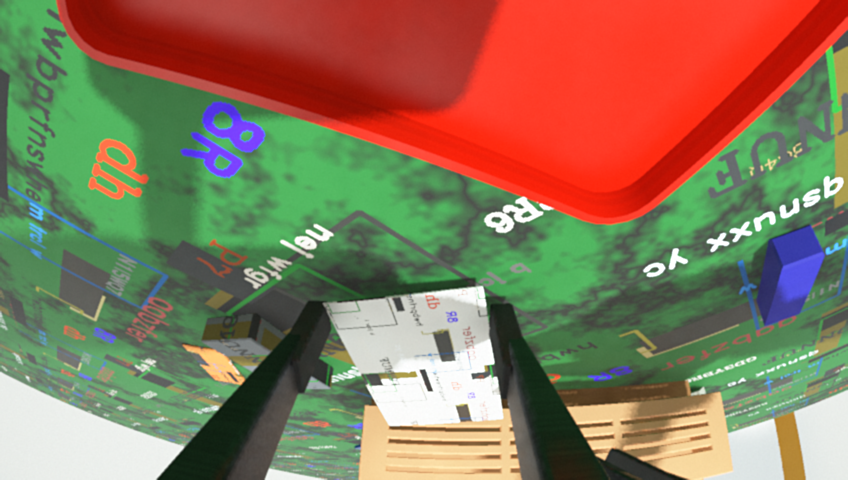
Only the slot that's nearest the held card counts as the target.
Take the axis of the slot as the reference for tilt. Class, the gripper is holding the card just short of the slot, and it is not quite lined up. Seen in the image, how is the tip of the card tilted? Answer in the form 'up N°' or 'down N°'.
down 16°
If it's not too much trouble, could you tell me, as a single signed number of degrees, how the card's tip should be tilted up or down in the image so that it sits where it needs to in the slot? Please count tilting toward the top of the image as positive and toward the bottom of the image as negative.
+16°
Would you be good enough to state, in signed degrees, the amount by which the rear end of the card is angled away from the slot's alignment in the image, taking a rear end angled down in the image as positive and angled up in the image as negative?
-16°
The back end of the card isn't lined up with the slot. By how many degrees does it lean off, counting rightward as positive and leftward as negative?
-11°
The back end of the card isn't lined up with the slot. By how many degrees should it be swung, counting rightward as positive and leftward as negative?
+11°
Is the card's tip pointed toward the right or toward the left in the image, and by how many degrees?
Toward the right, 11°
